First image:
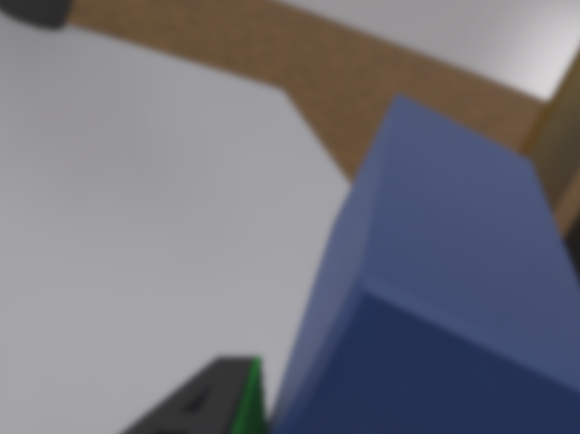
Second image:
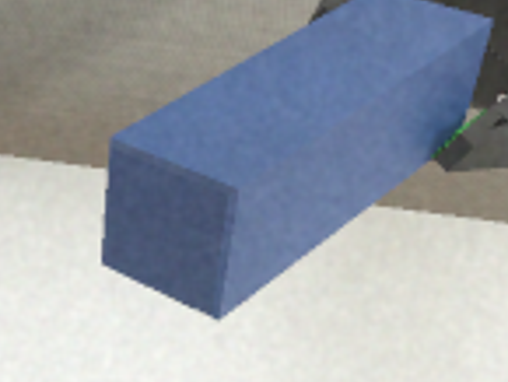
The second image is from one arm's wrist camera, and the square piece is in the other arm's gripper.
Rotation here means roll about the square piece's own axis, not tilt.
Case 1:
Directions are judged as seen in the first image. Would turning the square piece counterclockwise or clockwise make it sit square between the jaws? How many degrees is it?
counterclockwise, 27°
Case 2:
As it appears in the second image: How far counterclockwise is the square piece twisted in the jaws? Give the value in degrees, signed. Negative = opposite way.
+27
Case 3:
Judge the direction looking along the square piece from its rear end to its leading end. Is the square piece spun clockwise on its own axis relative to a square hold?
yes
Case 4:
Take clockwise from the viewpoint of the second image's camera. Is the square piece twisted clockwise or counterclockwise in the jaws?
counterclockwise
